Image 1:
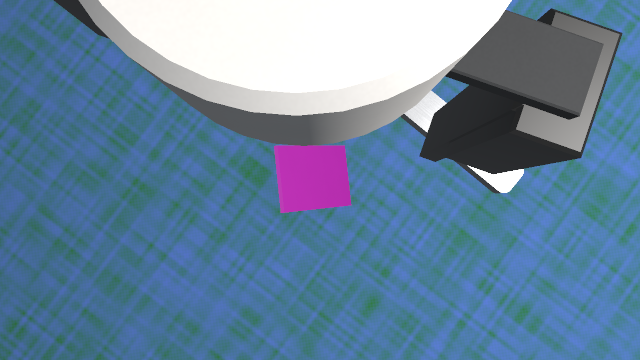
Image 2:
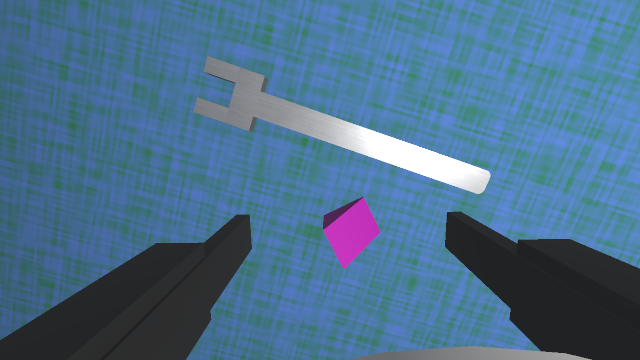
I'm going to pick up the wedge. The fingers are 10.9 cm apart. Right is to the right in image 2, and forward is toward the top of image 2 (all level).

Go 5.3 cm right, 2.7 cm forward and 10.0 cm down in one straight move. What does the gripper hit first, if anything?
The wrench
